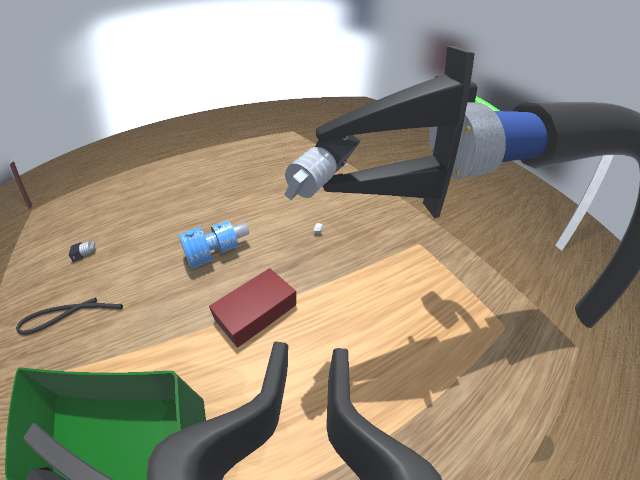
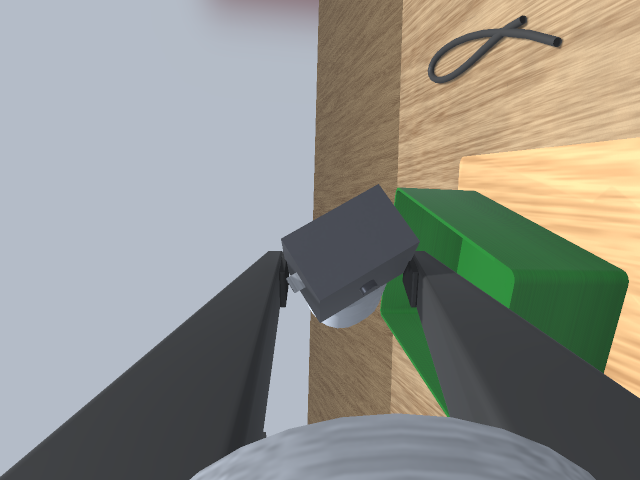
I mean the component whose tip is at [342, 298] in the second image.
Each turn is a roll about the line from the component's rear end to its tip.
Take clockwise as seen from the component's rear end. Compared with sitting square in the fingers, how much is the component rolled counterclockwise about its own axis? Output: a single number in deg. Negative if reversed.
+31

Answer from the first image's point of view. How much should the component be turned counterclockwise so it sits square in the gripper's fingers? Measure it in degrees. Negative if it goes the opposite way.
+31

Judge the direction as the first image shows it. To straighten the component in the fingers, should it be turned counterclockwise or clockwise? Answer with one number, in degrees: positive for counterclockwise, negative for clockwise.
+31

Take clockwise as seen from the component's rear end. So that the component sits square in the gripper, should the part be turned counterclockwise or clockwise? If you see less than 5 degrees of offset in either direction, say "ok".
Clockwise
